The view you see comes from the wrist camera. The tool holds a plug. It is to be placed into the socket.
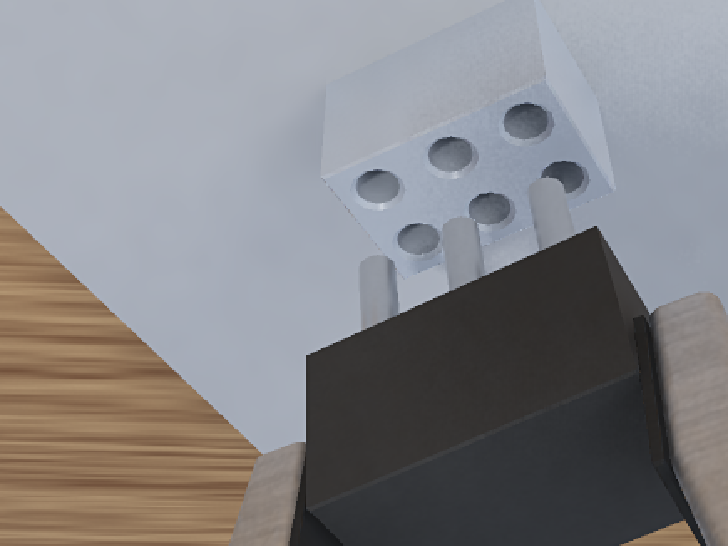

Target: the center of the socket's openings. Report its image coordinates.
(470, 185)
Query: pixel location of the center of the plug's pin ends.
(481, 261)
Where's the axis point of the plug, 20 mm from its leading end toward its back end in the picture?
(499, 375)
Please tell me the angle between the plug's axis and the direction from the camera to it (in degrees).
42
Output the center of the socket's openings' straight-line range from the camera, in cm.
18.4 cm
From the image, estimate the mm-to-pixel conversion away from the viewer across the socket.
5.2
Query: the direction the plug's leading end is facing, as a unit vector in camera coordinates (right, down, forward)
[-0.12, -0.60, 0.79]
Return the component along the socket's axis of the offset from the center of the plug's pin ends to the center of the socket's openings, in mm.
21.6
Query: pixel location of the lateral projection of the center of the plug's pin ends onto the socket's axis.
(478, 292)
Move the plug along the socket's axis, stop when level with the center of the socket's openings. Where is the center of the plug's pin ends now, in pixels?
(473, 155)
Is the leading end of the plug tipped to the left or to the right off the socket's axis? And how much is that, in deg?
3 degrees left
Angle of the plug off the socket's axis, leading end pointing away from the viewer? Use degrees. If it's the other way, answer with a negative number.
+2
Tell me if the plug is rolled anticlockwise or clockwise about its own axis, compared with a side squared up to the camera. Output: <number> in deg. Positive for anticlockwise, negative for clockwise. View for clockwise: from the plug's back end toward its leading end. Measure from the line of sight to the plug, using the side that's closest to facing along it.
+20
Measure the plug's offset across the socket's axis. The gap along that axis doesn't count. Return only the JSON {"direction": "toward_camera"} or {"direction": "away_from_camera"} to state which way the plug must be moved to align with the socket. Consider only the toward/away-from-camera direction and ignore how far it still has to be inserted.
{"direction": "away_from_camera"}
